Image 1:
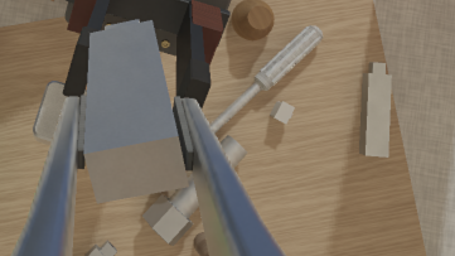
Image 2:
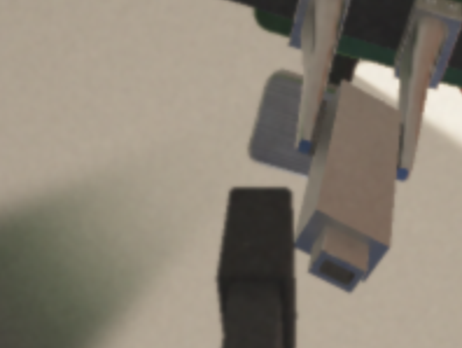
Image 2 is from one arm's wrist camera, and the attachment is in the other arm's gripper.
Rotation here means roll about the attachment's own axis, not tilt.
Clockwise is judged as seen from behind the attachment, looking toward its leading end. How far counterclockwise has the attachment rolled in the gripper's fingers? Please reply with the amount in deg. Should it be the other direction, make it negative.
13.4
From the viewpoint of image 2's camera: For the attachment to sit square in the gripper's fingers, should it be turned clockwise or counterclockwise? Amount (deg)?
counterclockwise, 13.4°
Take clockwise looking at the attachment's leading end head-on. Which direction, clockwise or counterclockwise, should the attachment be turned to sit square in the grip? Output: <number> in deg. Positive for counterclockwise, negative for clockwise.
13.4
